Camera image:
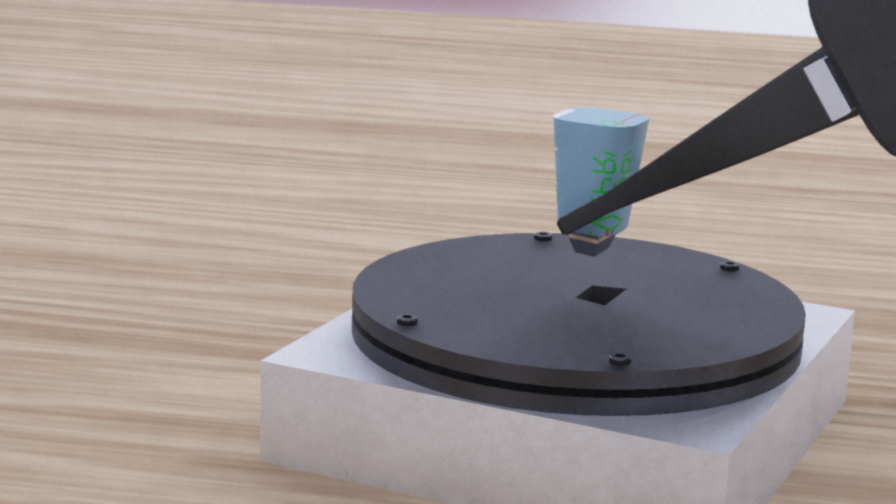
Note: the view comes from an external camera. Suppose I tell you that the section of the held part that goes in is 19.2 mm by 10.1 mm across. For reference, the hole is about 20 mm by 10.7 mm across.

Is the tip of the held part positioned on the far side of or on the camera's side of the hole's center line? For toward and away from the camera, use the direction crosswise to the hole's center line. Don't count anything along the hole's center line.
far side
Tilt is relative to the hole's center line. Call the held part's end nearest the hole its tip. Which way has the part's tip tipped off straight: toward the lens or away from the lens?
Toward the lens, by 2°.
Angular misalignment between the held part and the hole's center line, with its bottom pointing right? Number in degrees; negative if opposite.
-1
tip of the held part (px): (590, 250)
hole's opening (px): (599, 294)
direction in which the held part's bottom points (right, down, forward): [-0.06, 0.97, 0.25]
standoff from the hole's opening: 11 mm
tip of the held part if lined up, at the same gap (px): (602, 258)
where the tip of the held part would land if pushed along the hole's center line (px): (588, 285)
